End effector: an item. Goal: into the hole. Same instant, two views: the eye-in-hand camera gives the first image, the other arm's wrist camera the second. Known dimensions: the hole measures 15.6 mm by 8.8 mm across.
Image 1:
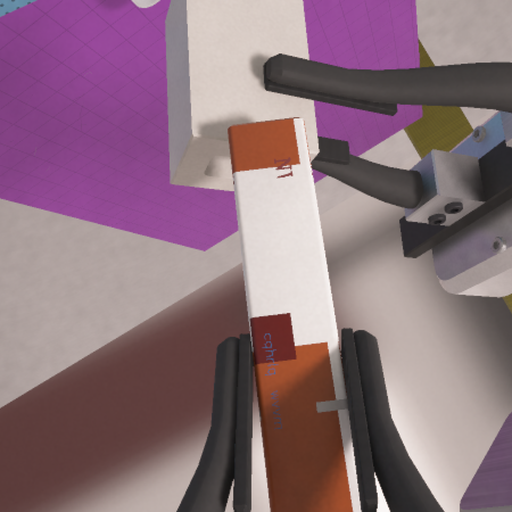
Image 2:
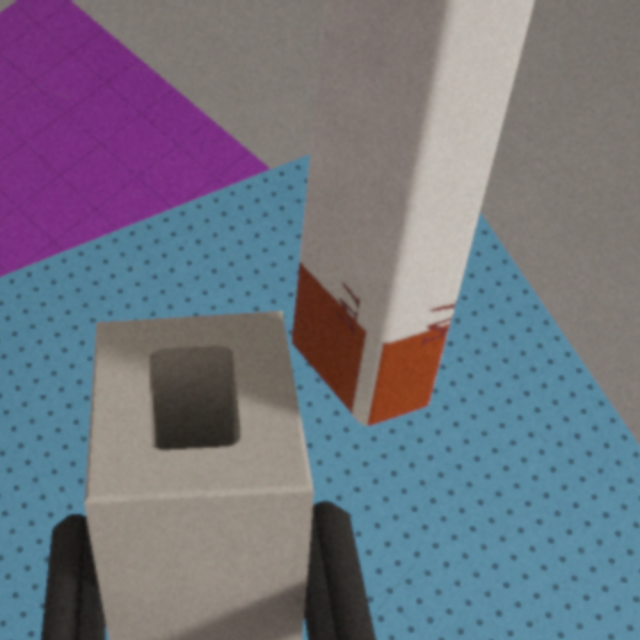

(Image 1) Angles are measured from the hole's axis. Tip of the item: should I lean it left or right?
Right.
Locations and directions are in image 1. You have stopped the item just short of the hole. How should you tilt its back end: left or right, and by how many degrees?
Left, 3°
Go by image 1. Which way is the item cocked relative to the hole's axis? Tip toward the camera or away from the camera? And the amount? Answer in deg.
2° away
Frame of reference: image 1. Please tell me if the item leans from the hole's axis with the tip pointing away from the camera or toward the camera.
Away
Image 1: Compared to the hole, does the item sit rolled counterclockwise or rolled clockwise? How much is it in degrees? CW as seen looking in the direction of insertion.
23° counterclockwise
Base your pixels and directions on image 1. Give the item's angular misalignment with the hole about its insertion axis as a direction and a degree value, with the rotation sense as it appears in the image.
anticlockwise 23 deg
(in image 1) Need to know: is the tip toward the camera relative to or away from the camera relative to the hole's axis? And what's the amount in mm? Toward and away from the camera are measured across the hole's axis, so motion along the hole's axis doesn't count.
15.3 mm toward
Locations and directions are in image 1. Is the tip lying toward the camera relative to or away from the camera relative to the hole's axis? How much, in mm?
15.3 mm toward
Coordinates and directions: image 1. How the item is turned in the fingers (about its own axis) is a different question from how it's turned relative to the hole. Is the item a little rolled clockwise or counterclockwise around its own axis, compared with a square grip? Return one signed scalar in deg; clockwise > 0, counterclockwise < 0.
1
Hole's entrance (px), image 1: [242, 169]
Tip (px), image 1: [265, 130]
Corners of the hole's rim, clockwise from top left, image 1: [213, 154], [283, 164], [268, 183], [202, 175]
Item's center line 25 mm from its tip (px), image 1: [281, 248]
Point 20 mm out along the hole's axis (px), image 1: [248, 255]
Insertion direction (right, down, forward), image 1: [-0.08, -0.96, 0.27]
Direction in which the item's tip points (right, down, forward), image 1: [-0.12, -0.95, 0.29]
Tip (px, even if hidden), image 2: [356, 377]
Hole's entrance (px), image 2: [192, 395]
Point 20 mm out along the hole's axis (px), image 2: [183, 212]
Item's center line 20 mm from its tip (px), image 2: [389, 193]
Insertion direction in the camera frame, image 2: [0.08, 0.69, 0.72]
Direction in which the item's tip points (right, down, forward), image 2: [0.03, 0.67, 0.74]
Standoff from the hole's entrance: 0.5 mm
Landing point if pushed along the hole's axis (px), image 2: [356, 381]
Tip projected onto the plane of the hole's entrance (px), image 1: [265, 127]
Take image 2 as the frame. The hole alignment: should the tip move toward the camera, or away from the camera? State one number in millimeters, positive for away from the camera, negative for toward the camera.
-2.5
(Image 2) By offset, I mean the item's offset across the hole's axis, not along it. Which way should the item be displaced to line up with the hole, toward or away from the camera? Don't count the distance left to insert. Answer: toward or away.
toward
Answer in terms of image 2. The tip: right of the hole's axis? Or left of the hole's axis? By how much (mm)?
16.1 mm right
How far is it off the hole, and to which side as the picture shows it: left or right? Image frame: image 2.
16.1 mm to the right
